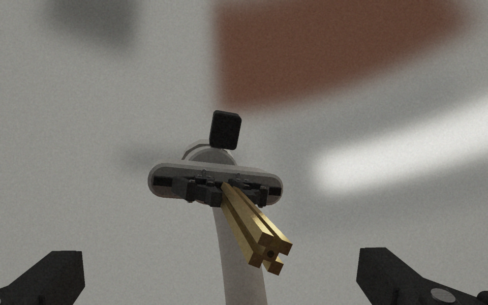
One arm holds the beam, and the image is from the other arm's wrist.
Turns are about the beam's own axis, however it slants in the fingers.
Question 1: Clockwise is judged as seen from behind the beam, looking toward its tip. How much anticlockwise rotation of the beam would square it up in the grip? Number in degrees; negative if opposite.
-17.7

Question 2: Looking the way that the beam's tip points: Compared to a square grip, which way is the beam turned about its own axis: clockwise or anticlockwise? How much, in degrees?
Anticlockwise, 17.7 degrees

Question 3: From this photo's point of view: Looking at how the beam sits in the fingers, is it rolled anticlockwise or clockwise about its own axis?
Clockwise
